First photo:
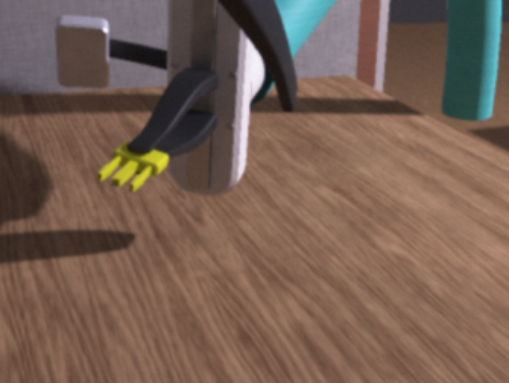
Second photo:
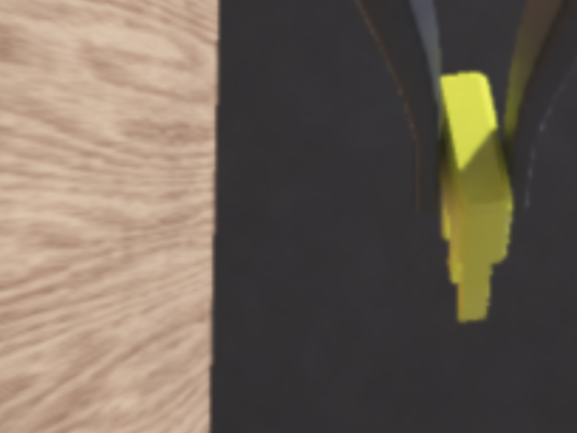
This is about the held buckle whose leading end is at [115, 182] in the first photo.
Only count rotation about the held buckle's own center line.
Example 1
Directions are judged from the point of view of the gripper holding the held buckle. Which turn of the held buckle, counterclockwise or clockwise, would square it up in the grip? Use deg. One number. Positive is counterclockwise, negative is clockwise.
-9.4
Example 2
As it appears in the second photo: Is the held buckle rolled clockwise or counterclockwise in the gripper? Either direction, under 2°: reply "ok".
counterclockwise
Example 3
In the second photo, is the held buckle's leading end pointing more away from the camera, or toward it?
away
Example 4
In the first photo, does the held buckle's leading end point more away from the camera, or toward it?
toward
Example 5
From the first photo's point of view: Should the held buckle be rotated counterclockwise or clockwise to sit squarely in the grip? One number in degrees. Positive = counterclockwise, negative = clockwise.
9.4
